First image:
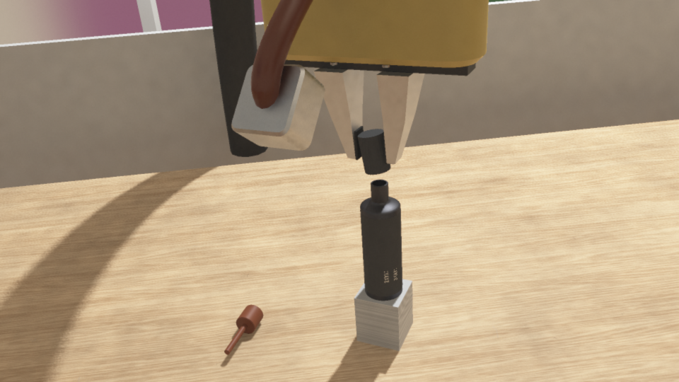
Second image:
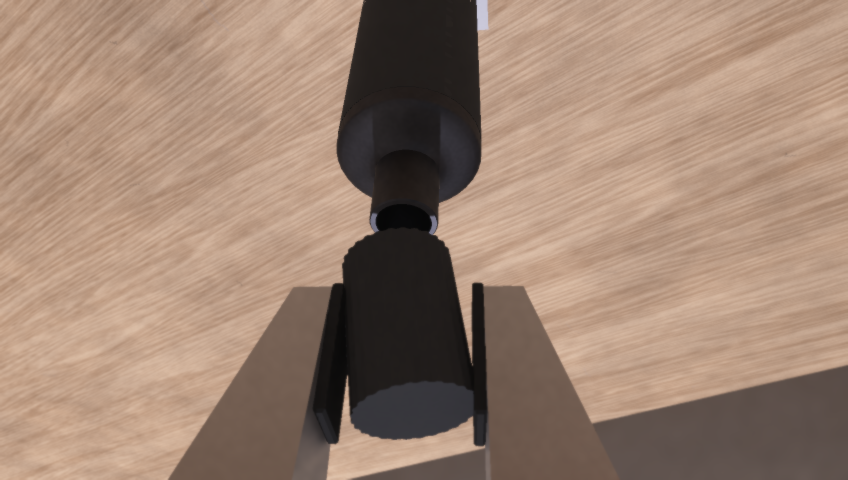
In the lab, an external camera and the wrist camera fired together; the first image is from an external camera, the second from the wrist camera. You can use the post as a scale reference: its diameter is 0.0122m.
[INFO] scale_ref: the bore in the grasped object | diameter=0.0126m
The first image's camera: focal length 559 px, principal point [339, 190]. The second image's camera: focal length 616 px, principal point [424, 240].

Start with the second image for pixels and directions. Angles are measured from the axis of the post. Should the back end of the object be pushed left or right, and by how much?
Left, 9°
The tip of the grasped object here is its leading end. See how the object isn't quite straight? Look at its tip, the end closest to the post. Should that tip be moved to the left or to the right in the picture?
Right
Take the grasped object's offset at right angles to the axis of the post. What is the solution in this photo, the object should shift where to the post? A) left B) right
B
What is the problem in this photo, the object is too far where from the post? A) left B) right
A
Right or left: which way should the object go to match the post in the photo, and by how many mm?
Right, 0.6 mm
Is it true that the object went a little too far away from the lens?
No
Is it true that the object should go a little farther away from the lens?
Yes
